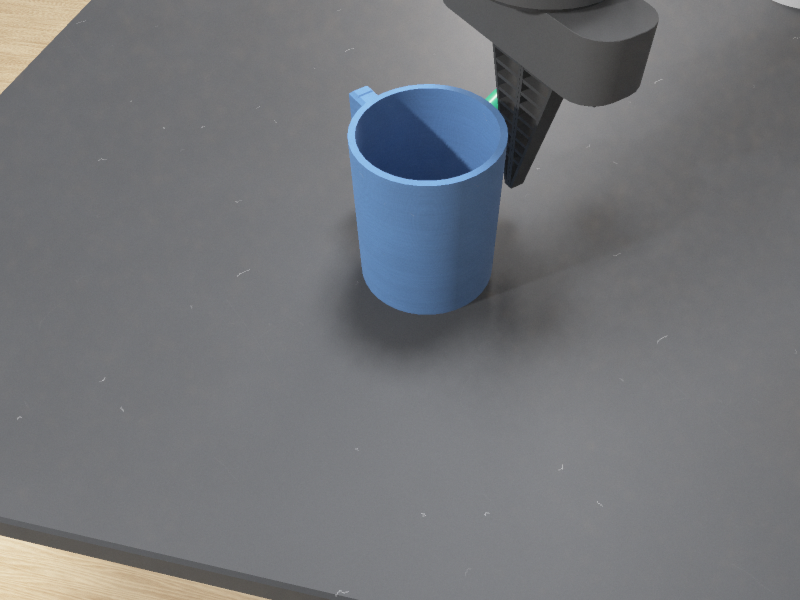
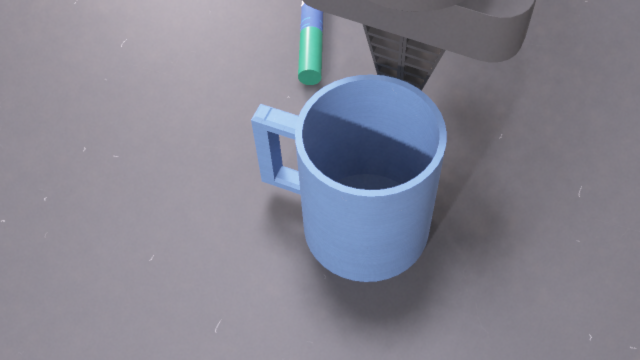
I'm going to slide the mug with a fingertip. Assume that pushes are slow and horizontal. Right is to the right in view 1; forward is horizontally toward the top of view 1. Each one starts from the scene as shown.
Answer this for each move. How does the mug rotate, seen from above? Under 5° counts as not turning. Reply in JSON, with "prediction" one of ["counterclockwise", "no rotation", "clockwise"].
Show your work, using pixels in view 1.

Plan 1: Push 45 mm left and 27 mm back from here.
Center of mass: (420, 205)
Path: (513, 183) to (437, 217)
The line of the push goes through the center of mass.
That leaves almost no lever to turn it.
Answer: {"prediction": "no rotation"}

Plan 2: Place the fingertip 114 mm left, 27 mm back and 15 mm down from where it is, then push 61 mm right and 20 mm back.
Center of mass: (420, 205)
Path: (319, 238) to (425, 262)
Looking along the push, its line passes 12 mm right of the center of mass.
Pushing on the right turns it counterclockwise.
Answer: {"prediction": "counterclockwise"}

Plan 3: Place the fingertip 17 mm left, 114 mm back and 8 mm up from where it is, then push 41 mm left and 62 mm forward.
Center of mass: (420, 205)
Path: (503, 334) to (415, 240)
Looking along the push, its line passes 13 mm left of the center of mass.
Pushing on the left turns it clockwise.
Answer: {"prediction": "clockwise"}

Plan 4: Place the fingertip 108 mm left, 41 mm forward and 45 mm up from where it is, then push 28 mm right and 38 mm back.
Center of mass: (420, 205)
Path: (326, 79) to (373, 119)
Looking along the push, its line passes 1 mm left of the center of mass.
That leaves almost no lever to turn it.
Answer: {"prediction": "no rotation"}

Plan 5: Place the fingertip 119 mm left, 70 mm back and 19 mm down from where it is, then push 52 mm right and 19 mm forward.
Center of mass: (420, 205)
Path: (305, 299) to (399, 271)
Looking along the push, its line passes 12 mm right of the center of mass.
Pushing on the right turns it counterclockwise.
Answer: {"prediction": "counterclockwise"}
